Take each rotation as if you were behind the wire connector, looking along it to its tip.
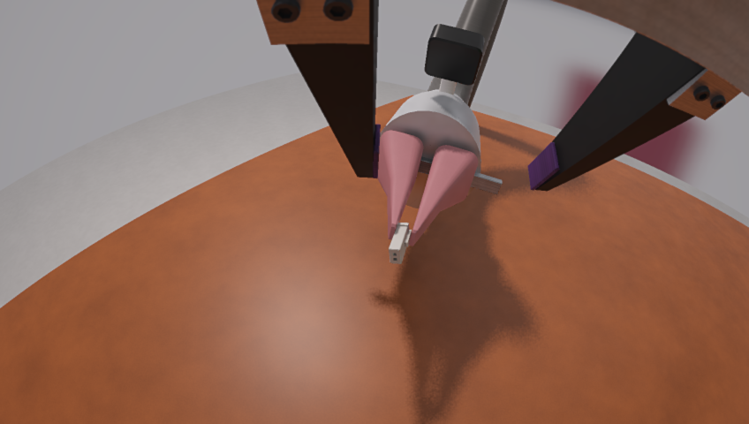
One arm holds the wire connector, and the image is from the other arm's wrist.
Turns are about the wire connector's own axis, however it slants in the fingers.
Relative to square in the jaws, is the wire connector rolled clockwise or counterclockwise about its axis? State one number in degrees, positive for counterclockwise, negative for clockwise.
-17
